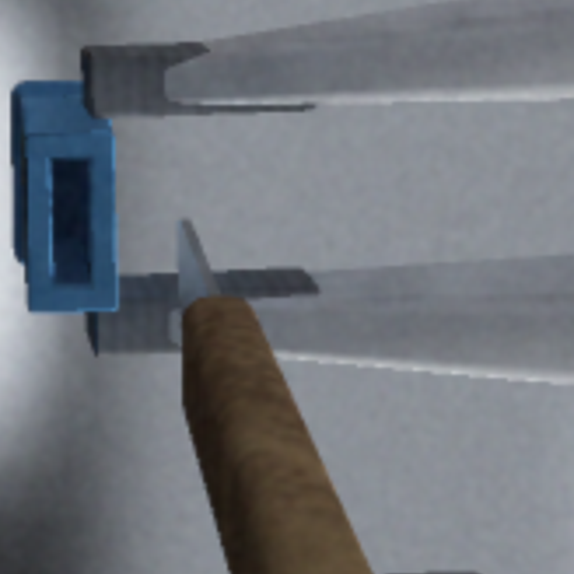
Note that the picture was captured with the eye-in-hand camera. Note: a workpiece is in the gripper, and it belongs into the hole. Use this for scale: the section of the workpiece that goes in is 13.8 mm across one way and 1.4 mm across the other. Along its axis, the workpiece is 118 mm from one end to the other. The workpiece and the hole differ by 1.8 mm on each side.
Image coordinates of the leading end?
[179, 253]
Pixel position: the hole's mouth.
[71, 223]
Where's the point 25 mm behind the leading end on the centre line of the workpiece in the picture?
[201, 312]
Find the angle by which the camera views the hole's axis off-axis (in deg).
16
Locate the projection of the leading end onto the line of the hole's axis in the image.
[71, 224]
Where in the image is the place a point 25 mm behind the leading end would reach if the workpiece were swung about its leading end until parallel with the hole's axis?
[202, 312]
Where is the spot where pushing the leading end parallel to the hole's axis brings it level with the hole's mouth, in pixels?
[179, 251]
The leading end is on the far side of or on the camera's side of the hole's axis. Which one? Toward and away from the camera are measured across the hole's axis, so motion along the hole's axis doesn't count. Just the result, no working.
Far side
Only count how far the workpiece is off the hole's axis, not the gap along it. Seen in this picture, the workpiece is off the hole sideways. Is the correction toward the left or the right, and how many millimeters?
Toward the left, 13 mm
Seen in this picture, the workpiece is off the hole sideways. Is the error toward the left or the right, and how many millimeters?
Toward the right, 13 mm
